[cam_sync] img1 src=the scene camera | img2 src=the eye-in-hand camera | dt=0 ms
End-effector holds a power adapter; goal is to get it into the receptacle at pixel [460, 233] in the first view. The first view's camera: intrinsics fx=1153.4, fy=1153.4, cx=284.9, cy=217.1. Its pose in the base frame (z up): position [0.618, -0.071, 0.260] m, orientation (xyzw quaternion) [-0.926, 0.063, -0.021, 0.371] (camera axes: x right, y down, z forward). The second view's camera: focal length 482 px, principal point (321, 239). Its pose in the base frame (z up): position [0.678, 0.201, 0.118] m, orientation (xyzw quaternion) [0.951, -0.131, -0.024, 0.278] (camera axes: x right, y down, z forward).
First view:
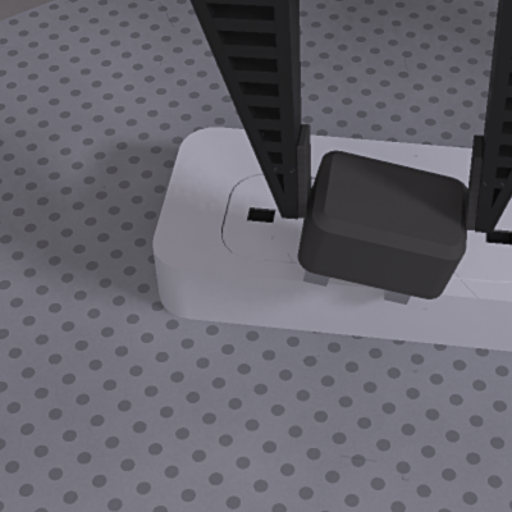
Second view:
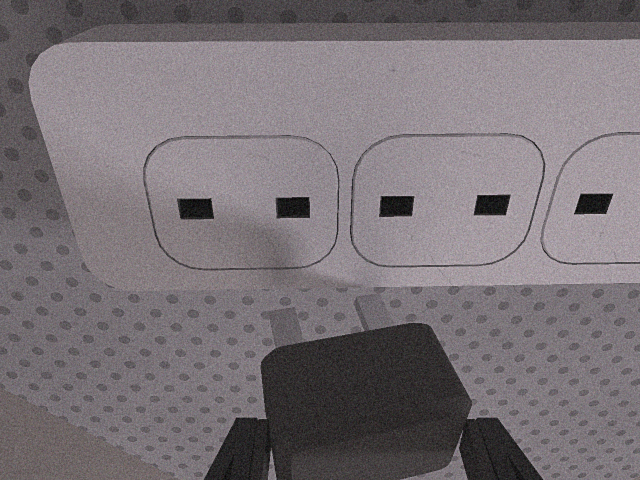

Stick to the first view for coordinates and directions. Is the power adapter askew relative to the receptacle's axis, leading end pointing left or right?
Left
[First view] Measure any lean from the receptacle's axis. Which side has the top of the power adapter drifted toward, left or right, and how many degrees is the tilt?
Right, 12°
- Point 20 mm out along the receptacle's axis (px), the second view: (469, 255)
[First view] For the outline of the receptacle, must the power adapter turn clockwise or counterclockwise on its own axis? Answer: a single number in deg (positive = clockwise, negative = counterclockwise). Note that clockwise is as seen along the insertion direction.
0
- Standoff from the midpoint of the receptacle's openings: 3 mm
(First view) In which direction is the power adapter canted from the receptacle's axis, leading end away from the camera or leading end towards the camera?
Away
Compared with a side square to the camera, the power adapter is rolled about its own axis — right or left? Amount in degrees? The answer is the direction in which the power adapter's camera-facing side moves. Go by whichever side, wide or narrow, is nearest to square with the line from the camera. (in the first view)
Right, 14°
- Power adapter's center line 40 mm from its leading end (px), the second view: (376, 457)
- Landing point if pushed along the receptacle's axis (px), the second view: (324, 297)
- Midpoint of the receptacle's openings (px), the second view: (444, 205)
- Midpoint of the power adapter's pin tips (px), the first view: (355, 288)
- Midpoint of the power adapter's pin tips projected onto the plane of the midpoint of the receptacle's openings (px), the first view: (354, 295)
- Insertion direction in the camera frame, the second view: [-0.03, -0.54, 0.84]
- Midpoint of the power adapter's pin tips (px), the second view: (325, 305)
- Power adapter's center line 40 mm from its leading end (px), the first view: (394, 200)
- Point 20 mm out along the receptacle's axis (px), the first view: (467, 182)
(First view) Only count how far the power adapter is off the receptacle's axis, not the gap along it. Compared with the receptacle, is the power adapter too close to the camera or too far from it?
Too close
